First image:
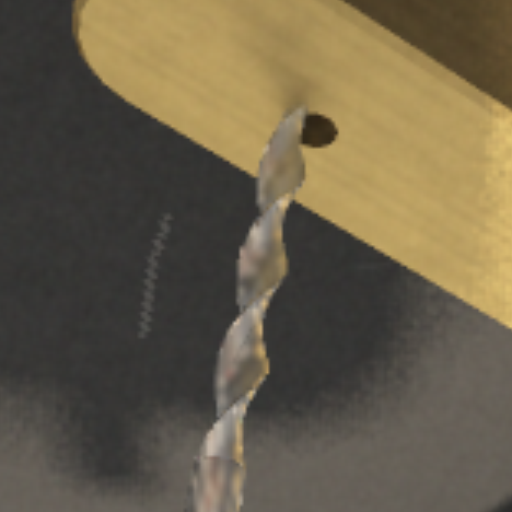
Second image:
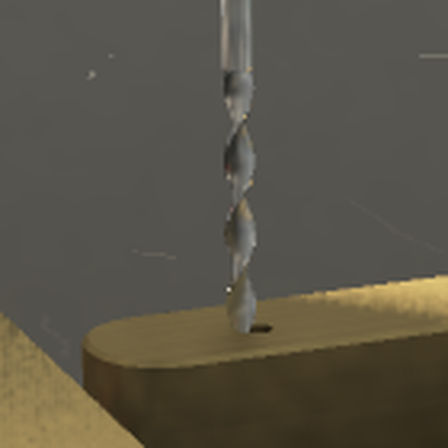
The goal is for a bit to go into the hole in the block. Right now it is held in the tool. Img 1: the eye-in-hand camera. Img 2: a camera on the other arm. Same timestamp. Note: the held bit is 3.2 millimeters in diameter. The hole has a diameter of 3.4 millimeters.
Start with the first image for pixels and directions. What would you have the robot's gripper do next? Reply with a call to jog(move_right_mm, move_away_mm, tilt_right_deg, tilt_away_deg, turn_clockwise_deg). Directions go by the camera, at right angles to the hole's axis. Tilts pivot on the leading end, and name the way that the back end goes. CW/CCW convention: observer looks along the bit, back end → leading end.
jog(1.4, 1.1, 0, 0, 0)
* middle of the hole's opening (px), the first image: (312, 130)
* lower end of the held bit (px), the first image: (293, 116)
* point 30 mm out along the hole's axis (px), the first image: (239, 498)
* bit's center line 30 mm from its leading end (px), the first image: (216, 486)
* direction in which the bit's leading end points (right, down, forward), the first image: [0.19, -0.84, 0.51]
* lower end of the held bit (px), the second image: (240, 328)
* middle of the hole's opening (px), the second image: (257, 328)
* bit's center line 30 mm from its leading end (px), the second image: (237, 57)
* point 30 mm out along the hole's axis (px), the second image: (255, 57)
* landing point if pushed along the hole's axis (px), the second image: (240, 330)
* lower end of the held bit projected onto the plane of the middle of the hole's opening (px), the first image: (294, 115)
